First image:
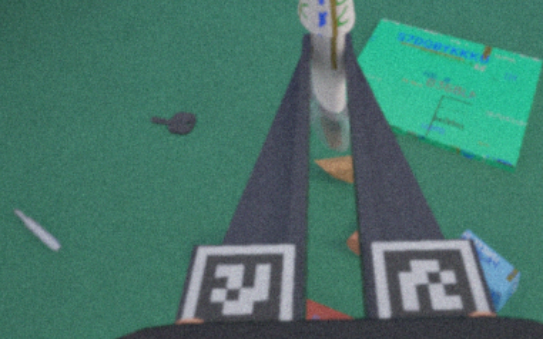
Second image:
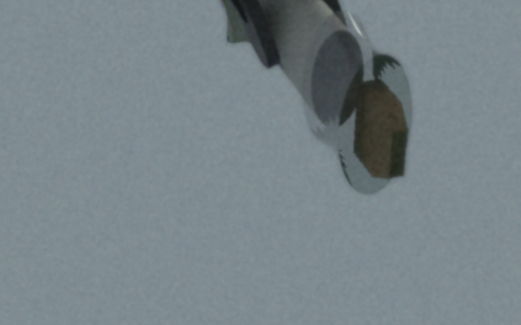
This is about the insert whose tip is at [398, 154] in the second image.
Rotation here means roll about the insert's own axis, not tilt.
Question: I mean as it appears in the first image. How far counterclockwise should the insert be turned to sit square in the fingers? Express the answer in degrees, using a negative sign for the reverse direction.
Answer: -19
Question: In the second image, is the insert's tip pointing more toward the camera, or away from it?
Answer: Toward
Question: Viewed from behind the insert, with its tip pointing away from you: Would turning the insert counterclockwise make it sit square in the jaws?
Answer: No
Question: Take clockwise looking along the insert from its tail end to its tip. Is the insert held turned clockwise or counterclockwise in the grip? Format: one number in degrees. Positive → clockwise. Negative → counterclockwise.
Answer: -19
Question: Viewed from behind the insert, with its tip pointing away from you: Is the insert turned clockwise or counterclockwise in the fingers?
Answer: Counterclockwise
